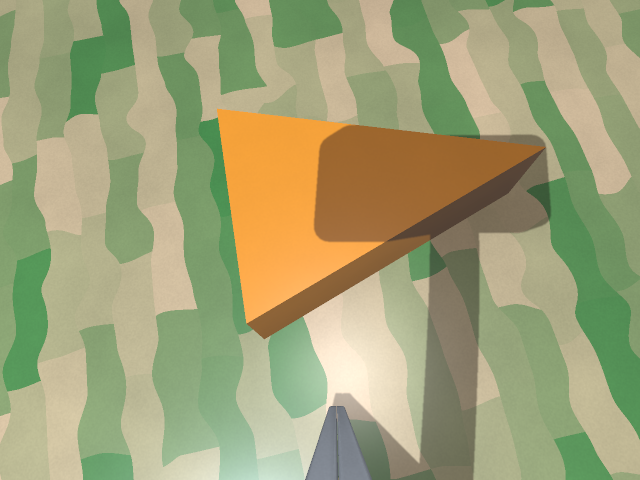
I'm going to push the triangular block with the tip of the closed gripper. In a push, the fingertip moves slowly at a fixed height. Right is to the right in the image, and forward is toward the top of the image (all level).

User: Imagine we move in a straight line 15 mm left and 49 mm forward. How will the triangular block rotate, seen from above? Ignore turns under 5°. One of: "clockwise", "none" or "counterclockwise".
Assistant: clockwise

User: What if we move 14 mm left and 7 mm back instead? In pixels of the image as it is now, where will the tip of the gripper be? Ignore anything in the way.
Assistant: [292, 435]
